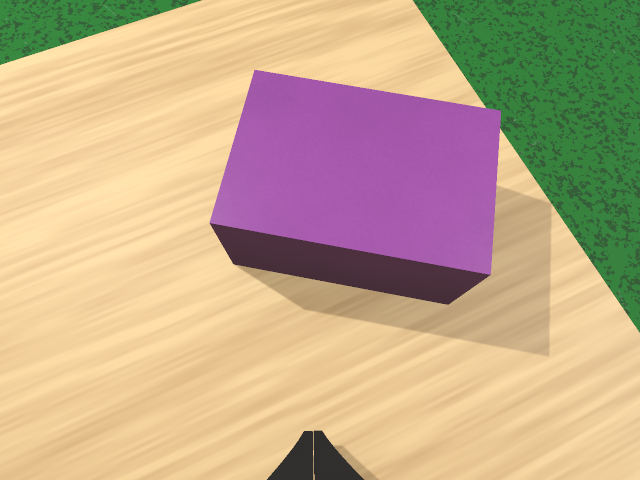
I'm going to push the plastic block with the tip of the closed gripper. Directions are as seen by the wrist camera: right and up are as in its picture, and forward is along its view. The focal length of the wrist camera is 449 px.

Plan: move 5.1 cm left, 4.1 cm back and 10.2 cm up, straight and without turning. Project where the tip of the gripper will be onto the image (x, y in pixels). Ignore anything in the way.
(95, 90)

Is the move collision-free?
Yes
